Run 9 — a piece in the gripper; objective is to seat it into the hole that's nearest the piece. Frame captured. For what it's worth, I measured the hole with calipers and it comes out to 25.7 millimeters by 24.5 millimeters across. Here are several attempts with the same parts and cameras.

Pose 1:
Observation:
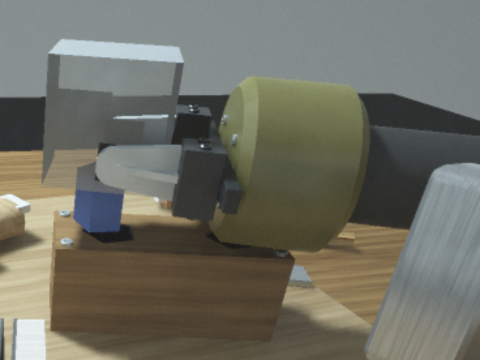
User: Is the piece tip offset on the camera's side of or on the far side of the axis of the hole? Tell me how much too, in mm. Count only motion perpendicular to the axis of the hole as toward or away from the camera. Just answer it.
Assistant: camera's side, 1.1 mm
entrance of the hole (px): x=109, y=231

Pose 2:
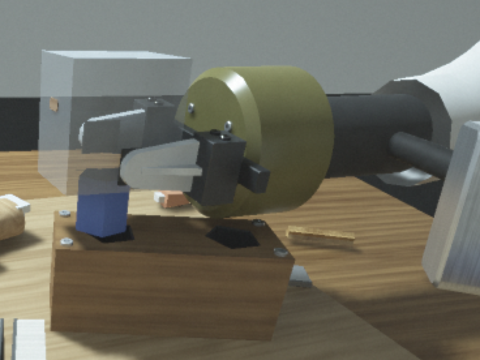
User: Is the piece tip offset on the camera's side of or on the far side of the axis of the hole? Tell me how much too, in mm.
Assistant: camera's side, 1.6 mm
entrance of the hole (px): x=109, y=231

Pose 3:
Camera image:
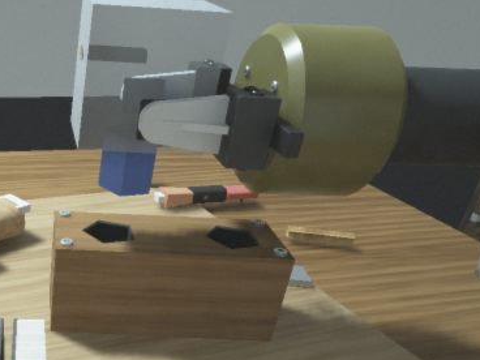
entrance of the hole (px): x=109, y=231

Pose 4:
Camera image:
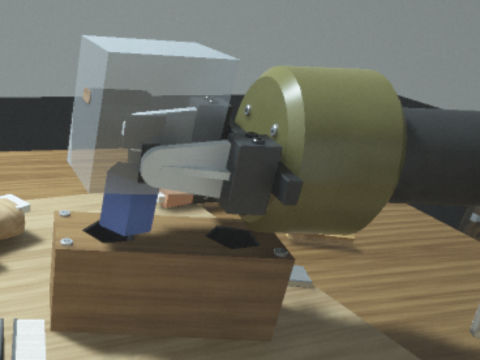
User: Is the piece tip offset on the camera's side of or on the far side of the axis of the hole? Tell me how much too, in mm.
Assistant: camera's side, 7.5 mm
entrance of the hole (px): x=109, y=231

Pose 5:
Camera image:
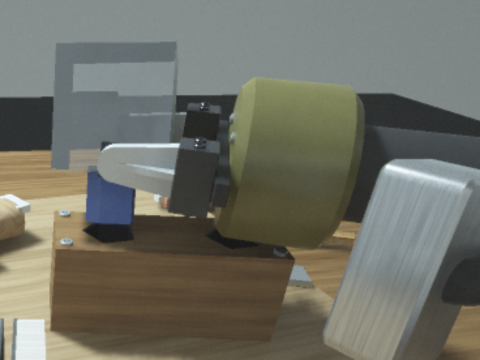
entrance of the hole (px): x=109, y=231

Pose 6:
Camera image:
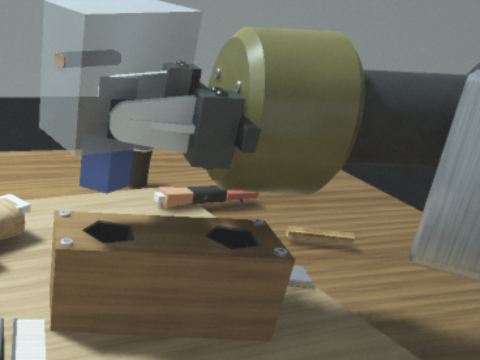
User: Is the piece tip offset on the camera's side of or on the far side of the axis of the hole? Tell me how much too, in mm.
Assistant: far side, 9.8 mm
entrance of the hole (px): x=109, y=231
